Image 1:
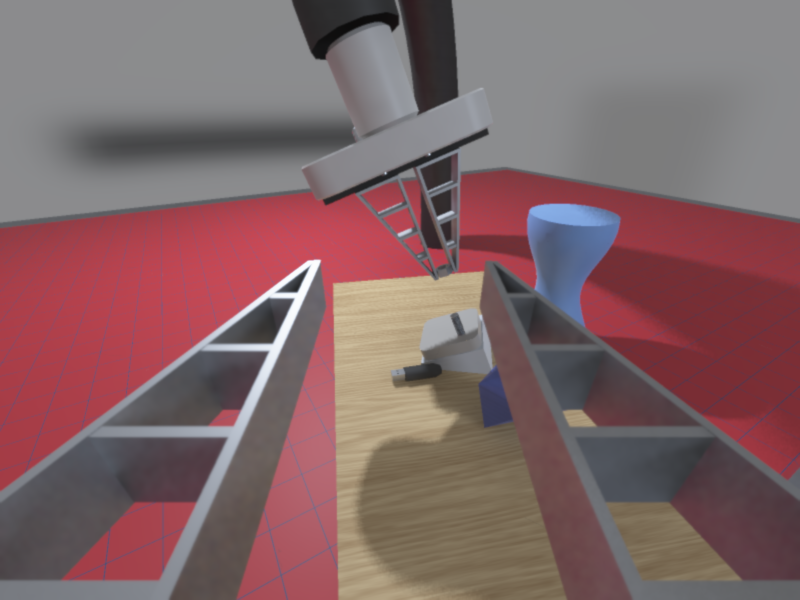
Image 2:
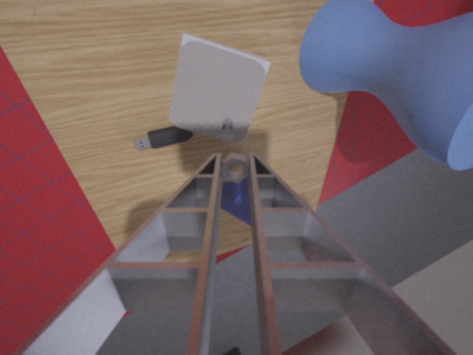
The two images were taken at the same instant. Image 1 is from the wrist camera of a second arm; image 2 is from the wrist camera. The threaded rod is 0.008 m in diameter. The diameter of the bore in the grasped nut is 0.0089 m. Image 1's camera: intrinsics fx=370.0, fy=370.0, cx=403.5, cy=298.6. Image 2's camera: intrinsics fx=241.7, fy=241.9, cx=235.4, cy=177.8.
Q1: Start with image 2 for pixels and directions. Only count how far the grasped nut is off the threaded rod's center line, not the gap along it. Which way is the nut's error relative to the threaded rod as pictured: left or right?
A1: Right
